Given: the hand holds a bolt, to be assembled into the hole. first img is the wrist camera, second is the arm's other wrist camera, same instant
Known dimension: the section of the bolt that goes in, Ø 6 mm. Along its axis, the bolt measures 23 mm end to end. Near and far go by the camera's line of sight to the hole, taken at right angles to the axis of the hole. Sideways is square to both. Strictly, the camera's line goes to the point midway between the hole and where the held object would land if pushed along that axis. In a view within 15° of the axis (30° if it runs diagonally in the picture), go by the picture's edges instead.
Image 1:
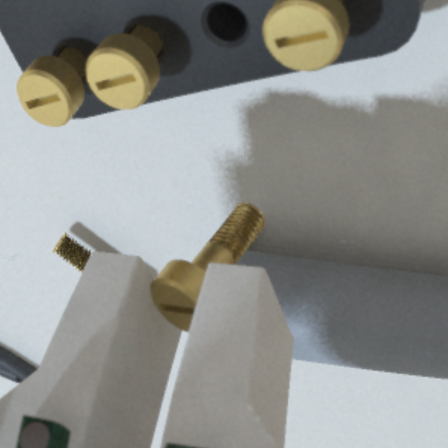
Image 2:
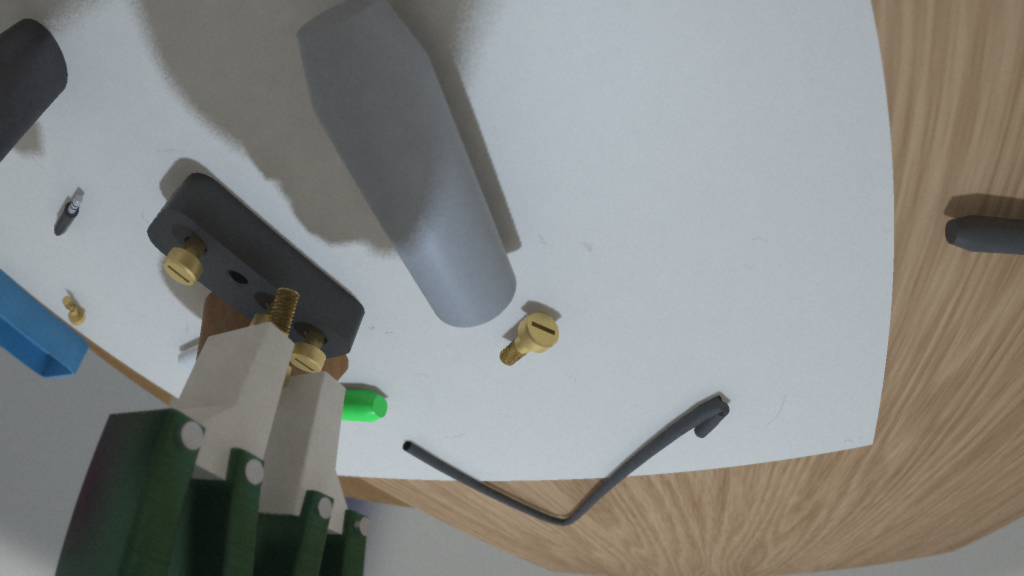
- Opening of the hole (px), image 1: [225, 25]
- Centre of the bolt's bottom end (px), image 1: [251, 215]
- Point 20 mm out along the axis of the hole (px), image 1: [175, 99]
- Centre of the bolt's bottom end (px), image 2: [288, 292]
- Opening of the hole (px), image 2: [237, 279]
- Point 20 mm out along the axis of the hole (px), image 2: [207, 335]
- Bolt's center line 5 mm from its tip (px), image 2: [283, 311]
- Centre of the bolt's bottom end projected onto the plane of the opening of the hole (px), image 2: [303, 262]
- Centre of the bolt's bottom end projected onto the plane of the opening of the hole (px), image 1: [266, 178]
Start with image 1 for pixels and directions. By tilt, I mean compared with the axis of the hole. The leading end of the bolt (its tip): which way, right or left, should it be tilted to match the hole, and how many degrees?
Left, 13°
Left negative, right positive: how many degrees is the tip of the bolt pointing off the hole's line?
13°
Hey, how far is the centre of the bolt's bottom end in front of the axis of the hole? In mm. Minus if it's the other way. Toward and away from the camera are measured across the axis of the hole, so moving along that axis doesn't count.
-25.0
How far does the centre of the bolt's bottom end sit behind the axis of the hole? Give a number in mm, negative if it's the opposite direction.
25.0
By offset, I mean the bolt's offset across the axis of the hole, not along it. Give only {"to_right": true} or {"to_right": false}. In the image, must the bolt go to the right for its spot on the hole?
{"to_right": false}
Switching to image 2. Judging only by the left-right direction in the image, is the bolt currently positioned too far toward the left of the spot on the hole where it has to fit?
No
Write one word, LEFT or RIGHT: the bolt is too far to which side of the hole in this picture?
RIGHT
